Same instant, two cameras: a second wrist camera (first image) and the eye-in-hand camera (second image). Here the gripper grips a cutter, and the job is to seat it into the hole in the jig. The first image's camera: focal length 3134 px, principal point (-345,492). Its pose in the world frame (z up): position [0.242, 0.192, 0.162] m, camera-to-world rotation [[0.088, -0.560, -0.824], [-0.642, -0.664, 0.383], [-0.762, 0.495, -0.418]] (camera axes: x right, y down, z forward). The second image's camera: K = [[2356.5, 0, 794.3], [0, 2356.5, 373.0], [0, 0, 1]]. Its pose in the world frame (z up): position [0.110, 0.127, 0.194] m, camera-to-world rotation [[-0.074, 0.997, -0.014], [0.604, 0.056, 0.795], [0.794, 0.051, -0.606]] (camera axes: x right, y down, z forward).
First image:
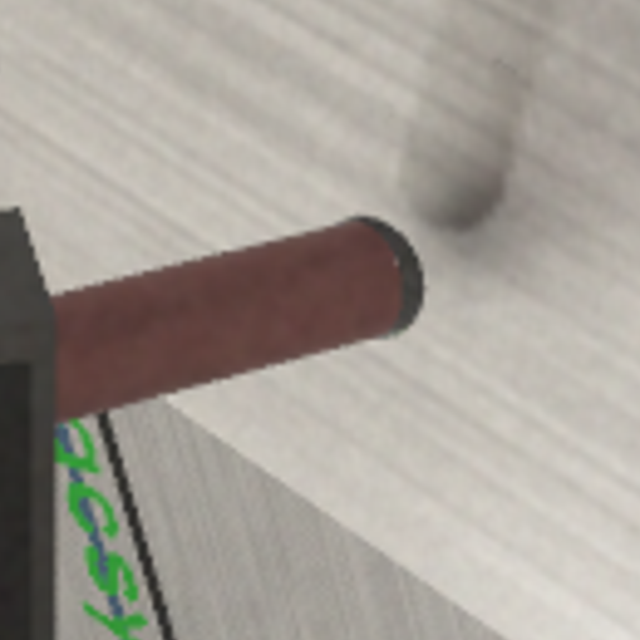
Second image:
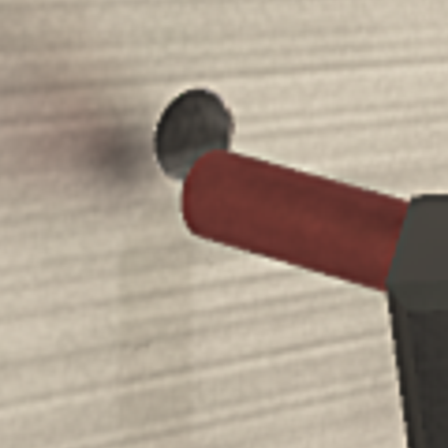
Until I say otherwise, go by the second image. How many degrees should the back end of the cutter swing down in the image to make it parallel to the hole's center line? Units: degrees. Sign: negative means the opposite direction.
4
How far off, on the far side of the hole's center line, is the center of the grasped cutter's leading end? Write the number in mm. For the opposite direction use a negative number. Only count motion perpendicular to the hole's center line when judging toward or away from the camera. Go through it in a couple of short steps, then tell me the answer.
The second image: leading end at (206,191), hole at (194,136)
The first image: leading end at (367,278), hole at (371,277)
Let g be the gap along the axis, d the offset away from the second image's camera, and s the offset downward in the second image
s ≈ 3.8 mm
In the second image it looks 2.2 mm out along the axis: 0.66 g + 0.75 d - 0.01 s = 2.2
In the first image it looks 0.0 mm across the axis (down is positive): -0.94 d - 0.33 s = 0.0
Solving: g = 4.9 mm, d = -1.3 mm
So: -1.3
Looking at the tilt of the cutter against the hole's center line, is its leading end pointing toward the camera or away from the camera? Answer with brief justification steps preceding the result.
If it were straight, the cutter would be seen about 42° from end-on
It's seen about 51° from end-on
Its back end leans 51 - 42 = 9° away from the camera, so its leading end points toward the camera
So: toward
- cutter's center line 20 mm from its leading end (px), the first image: (110,345)
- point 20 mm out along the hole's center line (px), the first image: (160,369)
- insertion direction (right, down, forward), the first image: [0.75, -0.31, 0.58]
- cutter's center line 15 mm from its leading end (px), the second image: (357,235)
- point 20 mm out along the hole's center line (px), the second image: (363,198)
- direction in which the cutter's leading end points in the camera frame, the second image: [-0.87, -0.25, 0.41]
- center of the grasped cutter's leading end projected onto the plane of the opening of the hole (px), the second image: (166,176)
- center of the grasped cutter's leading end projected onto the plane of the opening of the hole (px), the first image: (417,256)
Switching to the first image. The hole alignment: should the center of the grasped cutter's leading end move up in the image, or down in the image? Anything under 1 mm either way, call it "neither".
neither
